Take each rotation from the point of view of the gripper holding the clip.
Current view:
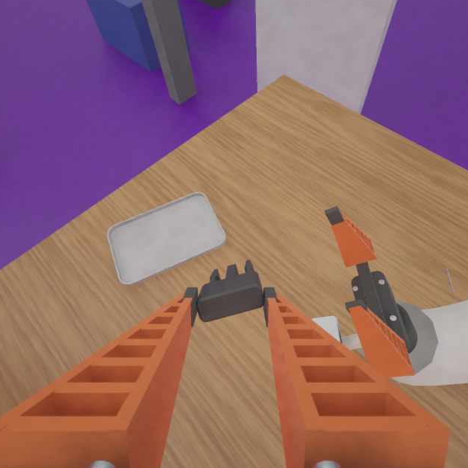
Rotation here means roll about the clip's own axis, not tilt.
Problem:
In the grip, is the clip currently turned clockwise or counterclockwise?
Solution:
counterclockwise
